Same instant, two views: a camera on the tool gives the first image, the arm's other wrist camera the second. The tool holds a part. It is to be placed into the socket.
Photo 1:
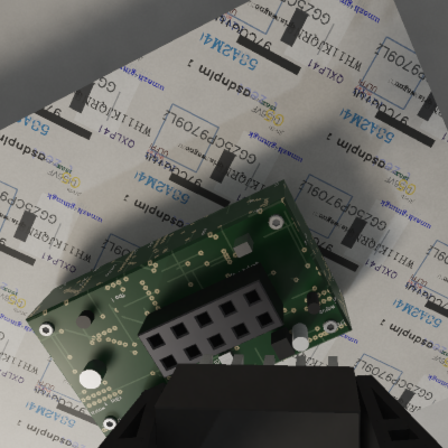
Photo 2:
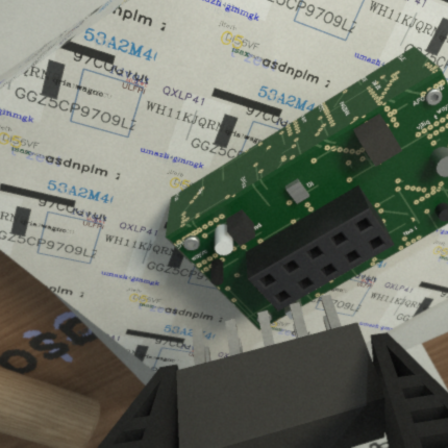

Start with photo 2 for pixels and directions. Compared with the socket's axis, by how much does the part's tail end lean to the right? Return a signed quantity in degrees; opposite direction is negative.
4
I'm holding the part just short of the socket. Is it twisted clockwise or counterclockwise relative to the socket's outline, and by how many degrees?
Clockwise, 25 degrees.
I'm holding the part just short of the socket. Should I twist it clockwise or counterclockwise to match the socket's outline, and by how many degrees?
Counterclockwise, 25 degrees.
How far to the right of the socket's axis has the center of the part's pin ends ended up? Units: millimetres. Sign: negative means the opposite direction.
-18
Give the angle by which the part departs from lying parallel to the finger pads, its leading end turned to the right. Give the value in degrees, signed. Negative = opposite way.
-8
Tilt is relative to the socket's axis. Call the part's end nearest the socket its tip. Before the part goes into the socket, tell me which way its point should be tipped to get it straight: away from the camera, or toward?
Away
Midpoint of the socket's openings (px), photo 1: (210, 330)
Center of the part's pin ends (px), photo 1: (270, 374)
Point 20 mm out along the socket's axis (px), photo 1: (199, 373)
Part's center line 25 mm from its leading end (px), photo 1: (259, 435)
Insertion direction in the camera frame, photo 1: [-0.01, -0.24, 0.97]
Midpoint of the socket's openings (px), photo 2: (321, 262)
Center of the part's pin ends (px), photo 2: (265, 324)
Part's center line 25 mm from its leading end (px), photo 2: (286, 425)
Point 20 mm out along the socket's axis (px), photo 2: (336, 315)
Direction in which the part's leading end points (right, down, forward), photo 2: [-0.23, -0.55, 0.80]
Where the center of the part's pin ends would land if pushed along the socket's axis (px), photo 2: (259, 271)
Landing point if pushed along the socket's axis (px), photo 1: (271, 332)
